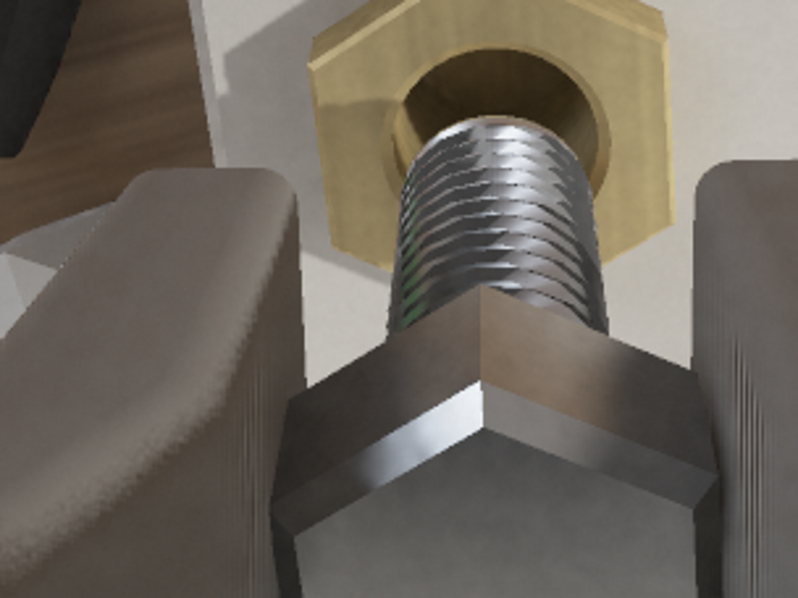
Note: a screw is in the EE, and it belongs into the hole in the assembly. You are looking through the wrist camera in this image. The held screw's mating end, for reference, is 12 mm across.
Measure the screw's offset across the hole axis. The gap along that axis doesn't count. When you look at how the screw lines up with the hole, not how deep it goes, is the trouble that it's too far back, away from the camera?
Yes

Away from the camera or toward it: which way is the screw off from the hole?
away
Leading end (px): (495, 198)
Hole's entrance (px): (495, 148)
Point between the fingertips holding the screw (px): (498, 366)
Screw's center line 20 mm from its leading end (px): (498, 375)
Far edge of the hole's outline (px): (497, 239)
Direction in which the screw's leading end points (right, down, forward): [-0.01, -0.41, 0.91]
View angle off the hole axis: 25.3°
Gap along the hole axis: 5 mm
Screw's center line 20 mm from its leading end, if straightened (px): (498, 375)
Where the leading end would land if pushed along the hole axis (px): (495, 161)
